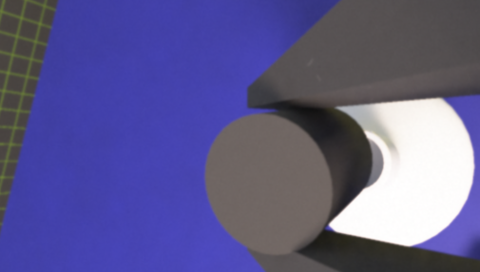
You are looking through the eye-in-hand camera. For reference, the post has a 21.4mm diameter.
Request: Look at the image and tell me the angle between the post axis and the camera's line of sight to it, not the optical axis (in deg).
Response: 14.8 degrees

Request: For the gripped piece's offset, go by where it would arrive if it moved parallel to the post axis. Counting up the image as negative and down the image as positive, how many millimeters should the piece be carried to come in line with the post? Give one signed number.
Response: +1.1 mm

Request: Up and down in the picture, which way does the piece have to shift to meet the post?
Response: Down

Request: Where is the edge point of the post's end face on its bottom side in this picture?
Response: (356, 194)

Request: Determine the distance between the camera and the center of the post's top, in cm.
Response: 12.7 cm

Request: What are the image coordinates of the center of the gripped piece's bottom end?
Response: (320, 157)

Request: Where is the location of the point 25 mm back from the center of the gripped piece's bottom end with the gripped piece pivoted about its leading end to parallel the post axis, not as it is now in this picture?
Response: (273, 156)

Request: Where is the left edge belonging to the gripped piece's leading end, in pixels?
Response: (273, 158)

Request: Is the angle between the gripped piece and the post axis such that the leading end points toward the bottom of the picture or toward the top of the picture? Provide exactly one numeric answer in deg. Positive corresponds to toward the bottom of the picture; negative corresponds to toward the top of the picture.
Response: -10.4

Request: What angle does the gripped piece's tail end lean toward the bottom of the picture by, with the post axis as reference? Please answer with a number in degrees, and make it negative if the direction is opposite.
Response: 10.4

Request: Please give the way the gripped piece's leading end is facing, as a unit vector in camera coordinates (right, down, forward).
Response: [0.45, -0.14, 0.88]

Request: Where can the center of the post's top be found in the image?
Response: (356, 162)

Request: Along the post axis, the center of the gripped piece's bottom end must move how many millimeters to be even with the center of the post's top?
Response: Can't tell exactly from nearly end-on: roughly 26 to 40 mm. A look from the side would help.

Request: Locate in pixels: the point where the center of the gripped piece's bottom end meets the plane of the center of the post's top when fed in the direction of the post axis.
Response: (356, 159)
